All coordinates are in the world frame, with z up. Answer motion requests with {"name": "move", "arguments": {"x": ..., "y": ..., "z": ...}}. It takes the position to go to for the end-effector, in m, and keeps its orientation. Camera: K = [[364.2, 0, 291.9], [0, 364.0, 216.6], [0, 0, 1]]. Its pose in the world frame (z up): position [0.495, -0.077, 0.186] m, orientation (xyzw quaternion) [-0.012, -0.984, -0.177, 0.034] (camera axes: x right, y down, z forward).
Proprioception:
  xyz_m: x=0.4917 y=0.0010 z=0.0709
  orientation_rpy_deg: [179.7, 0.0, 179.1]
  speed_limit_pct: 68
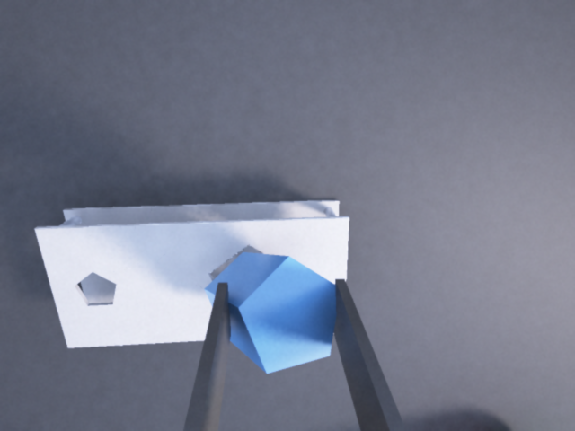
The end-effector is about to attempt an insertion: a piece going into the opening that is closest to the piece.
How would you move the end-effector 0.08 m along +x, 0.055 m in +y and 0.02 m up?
{"name": "move", "arguments": {"x": 0.5717, "y": 0.0560, "z": 0.0909}}
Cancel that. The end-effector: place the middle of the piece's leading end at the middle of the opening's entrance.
{"name": "move", "arguments": {"x": 0.4901, "y": 0.0010, "z": 0.0602}}
